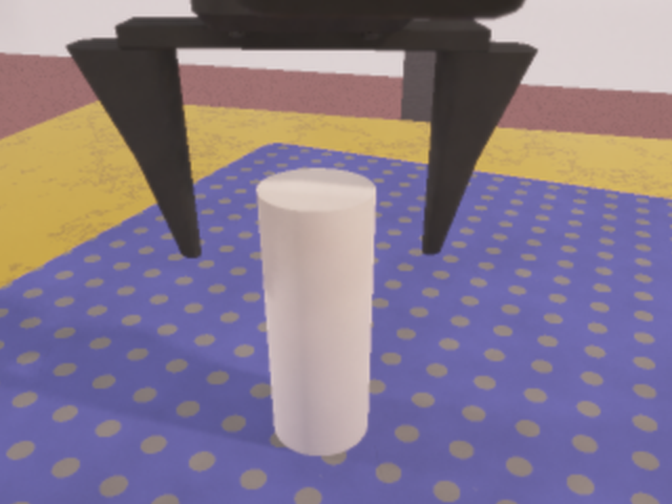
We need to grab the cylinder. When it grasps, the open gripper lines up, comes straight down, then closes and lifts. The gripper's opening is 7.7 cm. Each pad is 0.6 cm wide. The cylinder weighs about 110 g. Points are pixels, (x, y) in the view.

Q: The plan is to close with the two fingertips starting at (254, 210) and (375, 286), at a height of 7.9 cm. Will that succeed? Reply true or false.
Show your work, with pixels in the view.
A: Way in: clear.
The fingers overlap it by 2.4 cm from their tips.
Width at the pads: 4.0 cm
Once gripped, the pads press on it head-on.
Weight: about 110 g
Center of mass: (319, 318), 0.2 cm horizontally from the middle of where it's gripped
The pads can hold that.
Answer: true
